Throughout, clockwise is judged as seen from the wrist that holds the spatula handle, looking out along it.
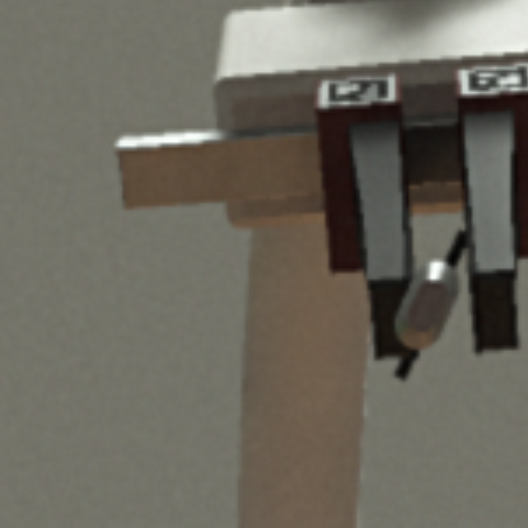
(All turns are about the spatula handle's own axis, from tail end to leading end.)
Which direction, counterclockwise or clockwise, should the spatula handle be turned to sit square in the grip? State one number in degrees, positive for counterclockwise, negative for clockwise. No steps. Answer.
-28.1

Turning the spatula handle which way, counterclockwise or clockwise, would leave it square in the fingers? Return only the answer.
Clockwise
